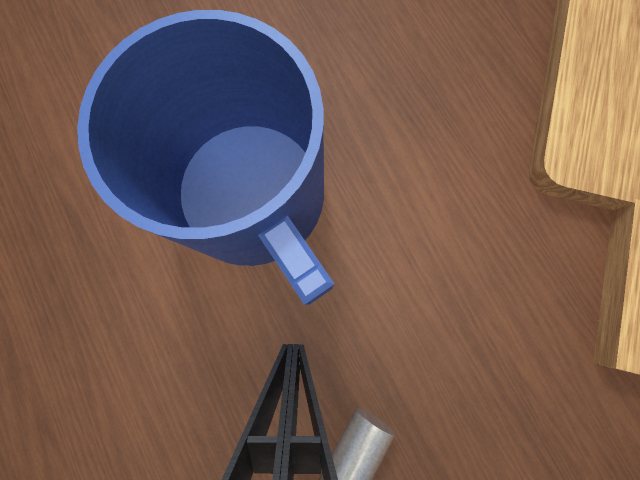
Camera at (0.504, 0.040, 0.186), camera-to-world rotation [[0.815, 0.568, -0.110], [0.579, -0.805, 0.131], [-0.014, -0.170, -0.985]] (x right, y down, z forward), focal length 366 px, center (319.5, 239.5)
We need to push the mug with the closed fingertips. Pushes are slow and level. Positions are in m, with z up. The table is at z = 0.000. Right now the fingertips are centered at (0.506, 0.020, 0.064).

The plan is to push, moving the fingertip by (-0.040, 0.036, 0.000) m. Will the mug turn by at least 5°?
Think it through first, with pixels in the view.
The push goes from (294, 356) to (260, 200).
In the view, it goes mostly up.
The center of mass is at (242, 180). Projected to the push's height, it's at (223, 151).
The push's line passes right of the center of mass.
Pushing up, right of the center of mass, turns it counterclockwise.
Answer: Yes

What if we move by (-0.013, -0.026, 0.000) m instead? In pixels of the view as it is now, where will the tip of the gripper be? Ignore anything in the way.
(213, 401)

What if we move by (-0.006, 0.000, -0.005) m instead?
(281, 344)

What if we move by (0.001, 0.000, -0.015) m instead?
(300, 352)

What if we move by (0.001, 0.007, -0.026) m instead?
(312, 332)
